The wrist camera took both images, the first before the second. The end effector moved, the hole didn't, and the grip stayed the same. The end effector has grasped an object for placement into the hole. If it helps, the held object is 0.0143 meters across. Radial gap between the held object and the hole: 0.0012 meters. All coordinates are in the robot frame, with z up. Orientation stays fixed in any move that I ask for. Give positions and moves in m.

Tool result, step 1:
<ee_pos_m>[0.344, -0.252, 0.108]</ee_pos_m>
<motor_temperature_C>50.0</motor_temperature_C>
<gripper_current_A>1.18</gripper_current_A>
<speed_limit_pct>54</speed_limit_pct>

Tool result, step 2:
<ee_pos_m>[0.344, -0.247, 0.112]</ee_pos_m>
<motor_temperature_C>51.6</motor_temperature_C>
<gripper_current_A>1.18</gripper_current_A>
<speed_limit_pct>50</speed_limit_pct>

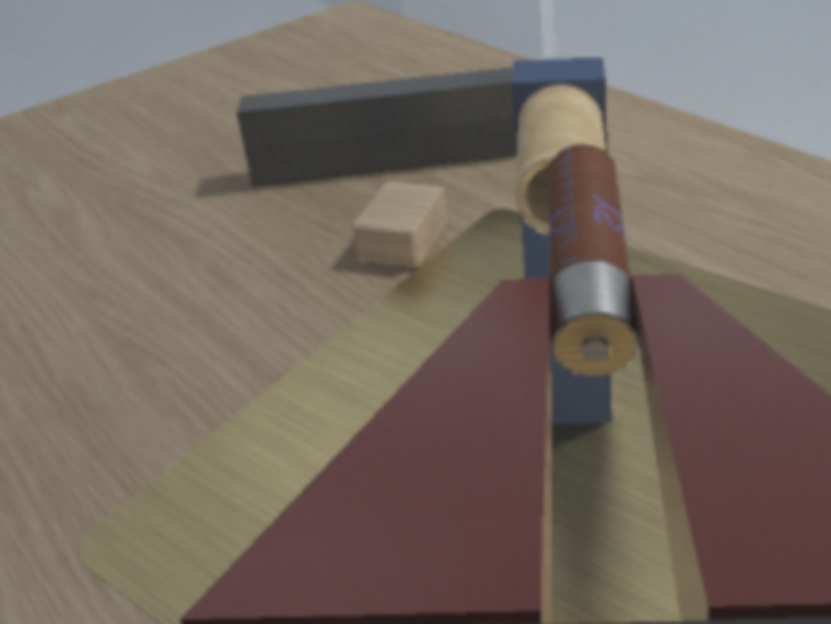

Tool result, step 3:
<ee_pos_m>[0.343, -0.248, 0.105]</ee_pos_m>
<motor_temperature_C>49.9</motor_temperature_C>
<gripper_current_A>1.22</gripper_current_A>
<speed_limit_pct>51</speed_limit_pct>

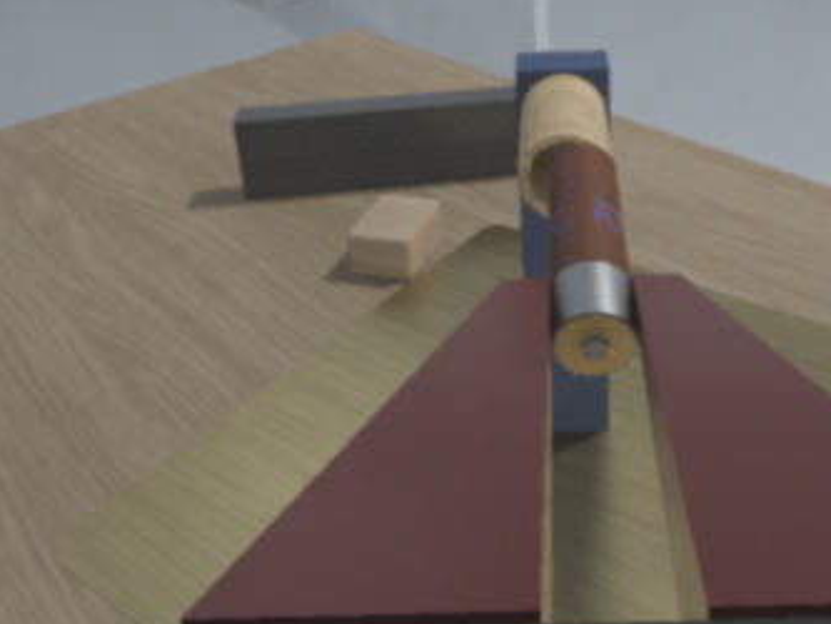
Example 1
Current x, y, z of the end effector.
[0.343, -0.248, 0.105]
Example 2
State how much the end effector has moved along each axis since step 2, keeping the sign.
[-0.001, -0.001, -0.007]
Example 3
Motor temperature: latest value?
49.9 C
